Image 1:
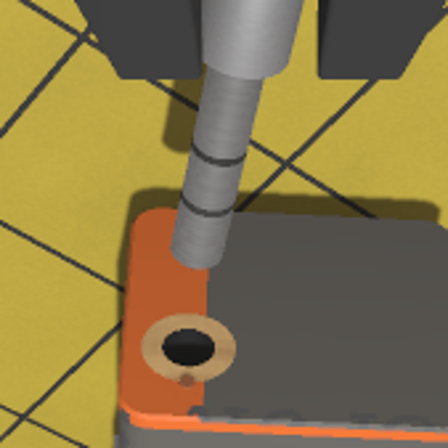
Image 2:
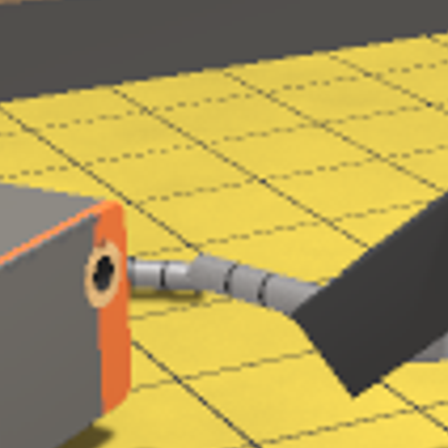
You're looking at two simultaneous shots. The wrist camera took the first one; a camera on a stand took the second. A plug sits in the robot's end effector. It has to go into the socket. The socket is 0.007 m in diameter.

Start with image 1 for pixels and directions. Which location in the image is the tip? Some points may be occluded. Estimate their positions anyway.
(194, 256)

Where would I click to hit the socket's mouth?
(188, 347)

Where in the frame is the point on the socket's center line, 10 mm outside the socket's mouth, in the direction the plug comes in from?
(191, 292)

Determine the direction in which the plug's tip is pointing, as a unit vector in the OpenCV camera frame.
[-0.17, 0.66, 0.73]

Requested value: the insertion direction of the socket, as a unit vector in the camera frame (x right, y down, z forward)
[-0.04, 0.65, 0.76]

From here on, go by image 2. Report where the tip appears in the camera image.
(195, 269)

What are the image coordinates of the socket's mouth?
(103, 274)

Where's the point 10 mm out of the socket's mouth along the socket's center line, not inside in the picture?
(149, 282)

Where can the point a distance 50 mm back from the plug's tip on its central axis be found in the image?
(429, 335)

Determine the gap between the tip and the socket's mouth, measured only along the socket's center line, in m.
0.0203 m

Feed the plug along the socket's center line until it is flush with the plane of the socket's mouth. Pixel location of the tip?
(101, 252)

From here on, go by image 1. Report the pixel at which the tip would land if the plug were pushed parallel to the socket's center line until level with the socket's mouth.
(189, 371)

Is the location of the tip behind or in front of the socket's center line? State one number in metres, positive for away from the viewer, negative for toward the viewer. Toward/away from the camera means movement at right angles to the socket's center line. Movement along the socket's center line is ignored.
-0.0043

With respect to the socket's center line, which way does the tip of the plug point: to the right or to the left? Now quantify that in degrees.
Left, 7.5 deg

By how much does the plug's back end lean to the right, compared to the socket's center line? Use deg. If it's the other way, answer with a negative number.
+7.5

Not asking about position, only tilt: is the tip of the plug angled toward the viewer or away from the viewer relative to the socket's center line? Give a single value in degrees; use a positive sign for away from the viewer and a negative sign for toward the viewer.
-1.9

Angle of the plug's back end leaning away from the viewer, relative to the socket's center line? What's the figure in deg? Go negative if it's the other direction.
+1.9

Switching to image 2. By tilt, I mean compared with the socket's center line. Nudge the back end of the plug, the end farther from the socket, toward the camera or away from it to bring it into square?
Away from it

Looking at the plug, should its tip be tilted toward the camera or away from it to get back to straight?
toward
